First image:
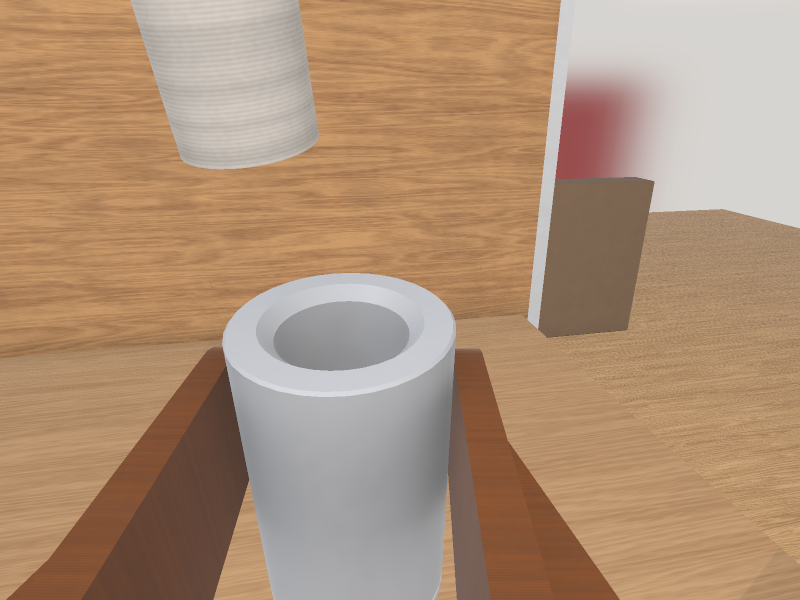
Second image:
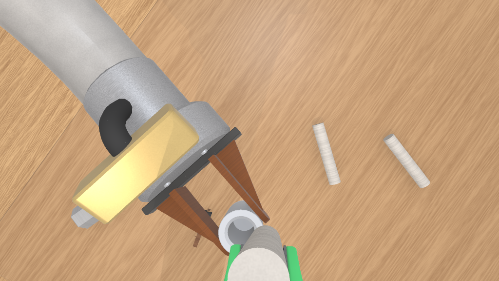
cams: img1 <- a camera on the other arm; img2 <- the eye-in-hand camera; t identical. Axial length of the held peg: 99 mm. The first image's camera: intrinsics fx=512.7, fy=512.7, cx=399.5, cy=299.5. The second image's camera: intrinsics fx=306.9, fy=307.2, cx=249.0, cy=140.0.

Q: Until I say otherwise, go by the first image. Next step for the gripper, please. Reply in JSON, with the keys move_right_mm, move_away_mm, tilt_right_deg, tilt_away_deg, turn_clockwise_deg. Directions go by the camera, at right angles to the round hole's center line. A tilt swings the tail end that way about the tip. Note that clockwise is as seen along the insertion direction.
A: {"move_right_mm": 9.5, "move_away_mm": -13.0, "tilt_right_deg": 5, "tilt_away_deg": 7, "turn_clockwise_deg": 0}
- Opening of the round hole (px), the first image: (341, 321)
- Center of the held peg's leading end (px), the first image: (250, 143)
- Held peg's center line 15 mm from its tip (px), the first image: (221, 17)
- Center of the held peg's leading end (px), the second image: (265, 240)
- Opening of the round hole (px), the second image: (241, 232)
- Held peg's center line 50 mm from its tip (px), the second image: (263, 253)
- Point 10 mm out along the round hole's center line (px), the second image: (240, 236)
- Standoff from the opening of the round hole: 2.15 cm
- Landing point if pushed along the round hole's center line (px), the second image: (264, 232)
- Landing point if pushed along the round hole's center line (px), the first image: (270, 285)
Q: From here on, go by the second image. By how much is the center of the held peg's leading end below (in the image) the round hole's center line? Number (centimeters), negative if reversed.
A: -0.02
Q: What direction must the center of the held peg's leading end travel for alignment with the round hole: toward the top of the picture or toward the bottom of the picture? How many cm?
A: Down, 0.02 cm
